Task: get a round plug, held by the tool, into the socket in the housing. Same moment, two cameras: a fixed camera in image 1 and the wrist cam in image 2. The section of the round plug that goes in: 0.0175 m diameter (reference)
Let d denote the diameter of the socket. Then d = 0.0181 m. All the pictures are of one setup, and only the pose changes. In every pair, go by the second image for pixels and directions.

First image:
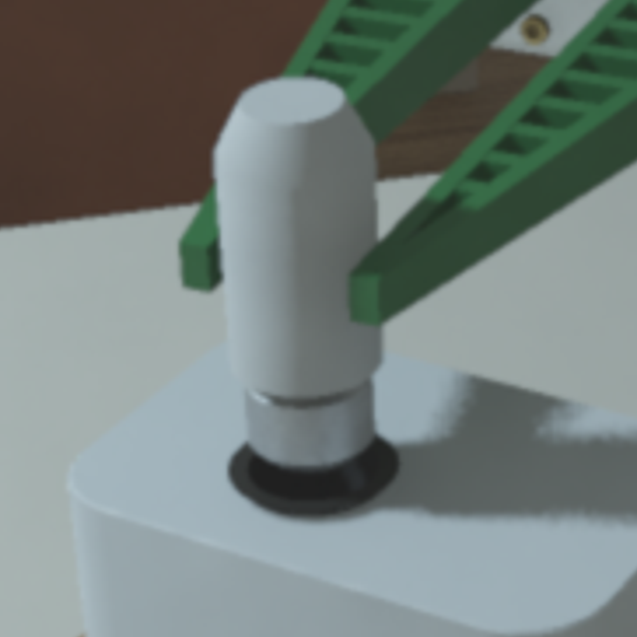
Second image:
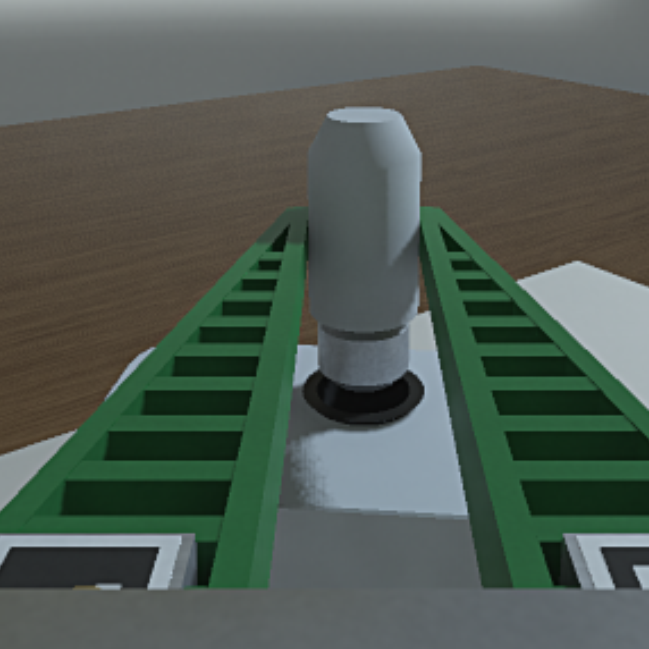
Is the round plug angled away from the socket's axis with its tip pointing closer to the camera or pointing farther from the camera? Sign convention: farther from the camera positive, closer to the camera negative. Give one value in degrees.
0.0
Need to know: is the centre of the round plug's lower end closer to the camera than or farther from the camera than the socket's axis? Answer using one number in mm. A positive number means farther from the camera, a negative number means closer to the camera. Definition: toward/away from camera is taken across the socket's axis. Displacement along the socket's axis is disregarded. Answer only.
0.0
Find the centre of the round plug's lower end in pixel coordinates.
[363, 375]
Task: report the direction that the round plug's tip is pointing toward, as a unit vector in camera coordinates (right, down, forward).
[0.00, 0.97, 0.22]
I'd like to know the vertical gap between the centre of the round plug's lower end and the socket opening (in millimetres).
2.8

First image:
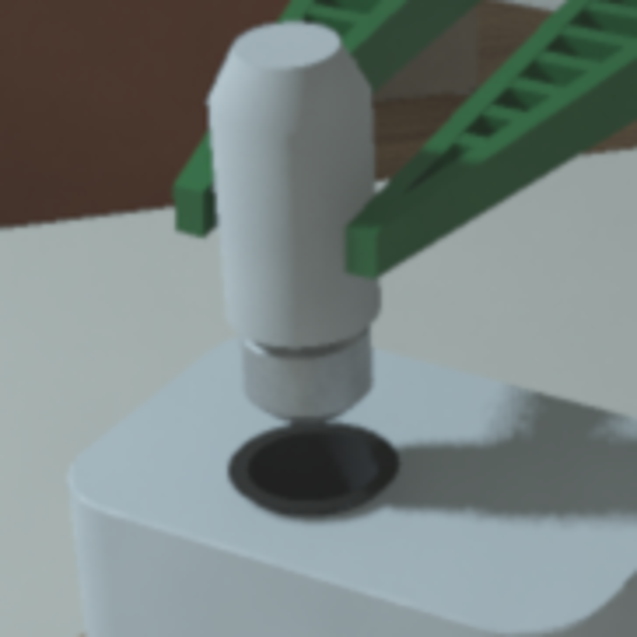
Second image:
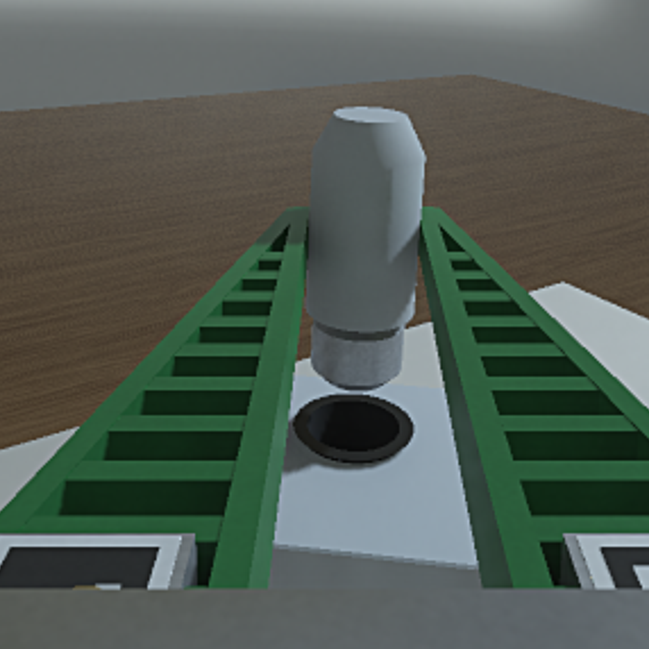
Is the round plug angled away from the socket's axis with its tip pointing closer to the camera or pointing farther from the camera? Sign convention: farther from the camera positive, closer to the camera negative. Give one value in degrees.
-0.1
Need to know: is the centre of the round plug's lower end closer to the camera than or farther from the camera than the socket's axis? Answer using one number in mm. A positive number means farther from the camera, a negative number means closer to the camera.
0.2
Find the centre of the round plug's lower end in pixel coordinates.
[355, 375]
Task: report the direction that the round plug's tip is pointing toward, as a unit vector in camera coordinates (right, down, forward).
[-0.05, 0.97, 0.22]
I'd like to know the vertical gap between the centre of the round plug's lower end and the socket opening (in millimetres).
10.5
